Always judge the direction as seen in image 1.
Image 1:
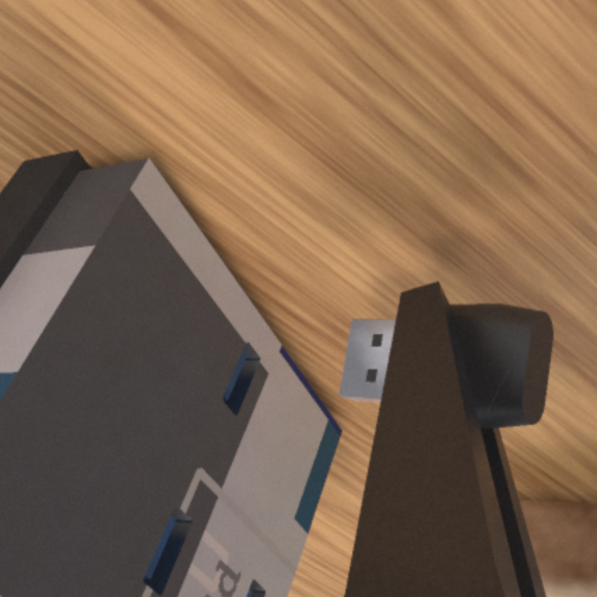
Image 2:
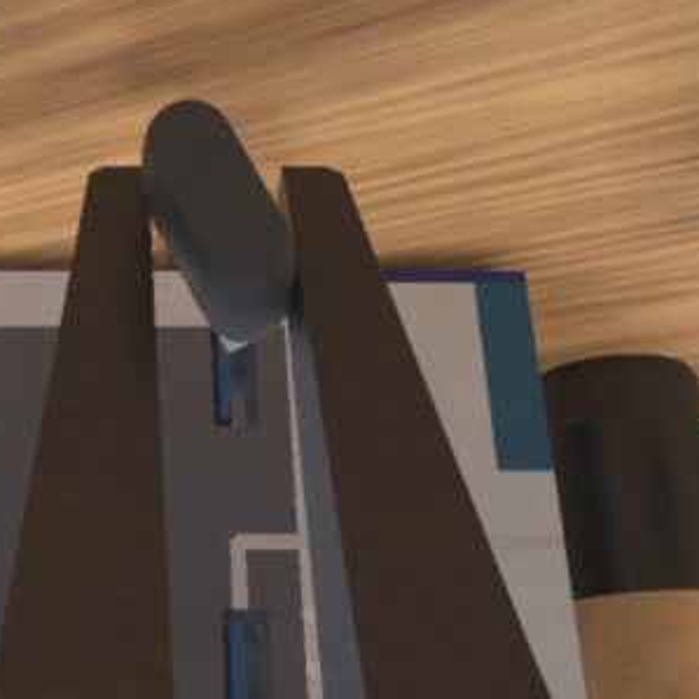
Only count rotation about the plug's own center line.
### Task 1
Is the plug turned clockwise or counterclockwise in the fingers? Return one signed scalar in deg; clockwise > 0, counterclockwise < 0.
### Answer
-27
